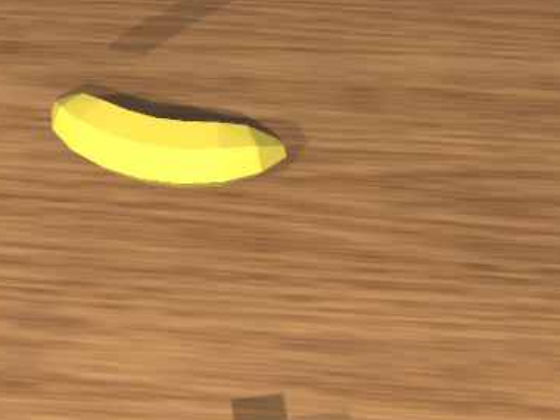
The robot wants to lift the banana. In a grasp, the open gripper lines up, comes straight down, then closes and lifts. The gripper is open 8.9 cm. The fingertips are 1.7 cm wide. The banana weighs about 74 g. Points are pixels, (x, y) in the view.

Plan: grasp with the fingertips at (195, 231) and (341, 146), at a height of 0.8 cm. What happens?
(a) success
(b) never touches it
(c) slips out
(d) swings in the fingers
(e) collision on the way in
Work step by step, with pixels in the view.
Way in: clear.
The fingers overlap it by 0.5 cm from their tips.
They meet a corner or a slope.
That's too steep for friction to hold.
Answer: c
